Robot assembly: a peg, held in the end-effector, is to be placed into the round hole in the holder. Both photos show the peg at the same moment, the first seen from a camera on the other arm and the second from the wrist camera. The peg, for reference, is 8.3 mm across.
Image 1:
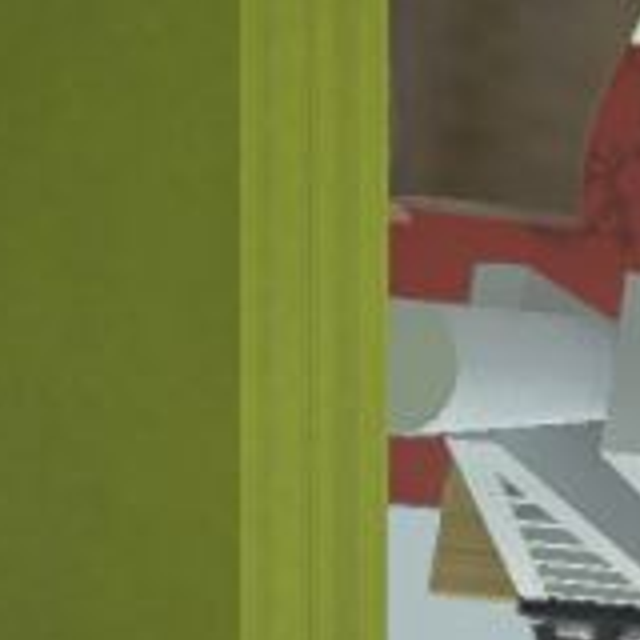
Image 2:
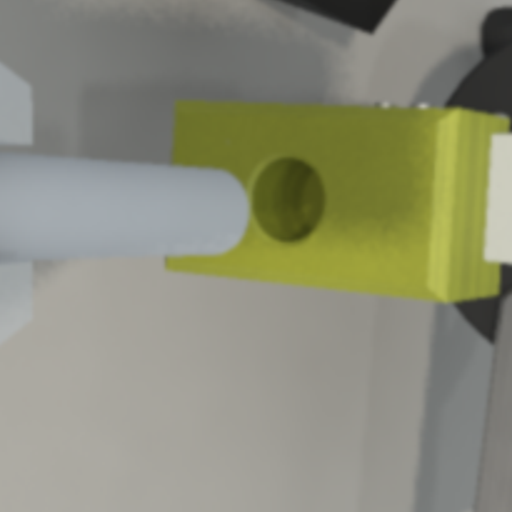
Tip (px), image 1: (392, 367)
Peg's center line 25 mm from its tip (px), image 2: (26, 207)
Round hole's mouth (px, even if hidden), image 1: (221, 305)
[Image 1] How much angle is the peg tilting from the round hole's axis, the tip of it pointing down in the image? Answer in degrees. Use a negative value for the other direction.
-1.4
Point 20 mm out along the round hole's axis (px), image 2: (172, 197)
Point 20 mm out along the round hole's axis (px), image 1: (388, 309)
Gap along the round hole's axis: 18.0 mm
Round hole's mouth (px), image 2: (284, 199)
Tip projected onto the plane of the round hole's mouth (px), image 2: (310, 212)
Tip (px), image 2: (212, 211)
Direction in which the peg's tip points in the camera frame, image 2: [0.42, 0.03, 0.91]
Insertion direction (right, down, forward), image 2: [0.44, 0.02, 0.90]
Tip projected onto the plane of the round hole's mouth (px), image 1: (242, 374)
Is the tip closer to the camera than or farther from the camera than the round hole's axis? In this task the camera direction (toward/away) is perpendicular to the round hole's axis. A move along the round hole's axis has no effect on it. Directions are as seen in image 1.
Closer
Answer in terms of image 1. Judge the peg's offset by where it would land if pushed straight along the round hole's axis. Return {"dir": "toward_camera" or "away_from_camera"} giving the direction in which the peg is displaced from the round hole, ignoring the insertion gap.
{"dir": "toward_camera"}
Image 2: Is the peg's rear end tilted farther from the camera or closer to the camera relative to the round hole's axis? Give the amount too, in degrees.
Closer, 1.4 degrees
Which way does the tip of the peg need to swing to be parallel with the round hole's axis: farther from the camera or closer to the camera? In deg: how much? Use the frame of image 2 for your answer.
Closer, 1.4 degrees
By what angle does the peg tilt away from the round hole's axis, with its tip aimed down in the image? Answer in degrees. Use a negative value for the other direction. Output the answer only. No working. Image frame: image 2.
0.7
